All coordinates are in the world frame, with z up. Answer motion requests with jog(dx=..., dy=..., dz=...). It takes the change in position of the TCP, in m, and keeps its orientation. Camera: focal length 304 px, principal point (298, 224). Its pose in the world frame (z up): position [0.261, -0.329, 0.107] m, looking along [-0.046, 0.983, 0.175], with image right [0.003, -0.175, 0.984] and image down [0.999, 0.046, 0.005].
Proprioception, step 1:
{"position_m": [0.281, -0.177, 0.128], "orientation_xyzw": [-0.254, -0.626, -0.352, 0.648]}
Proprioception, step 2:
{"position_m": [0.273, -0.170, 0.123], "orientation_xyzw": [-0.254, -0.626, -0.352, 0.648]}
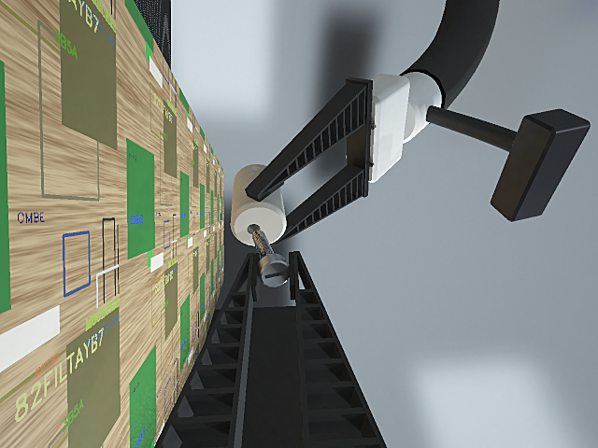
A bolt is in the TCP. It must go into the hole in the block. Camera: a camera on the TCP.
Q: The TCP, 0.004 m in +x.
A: jog(dx=0.004, dy=0.000, dz=0.000)
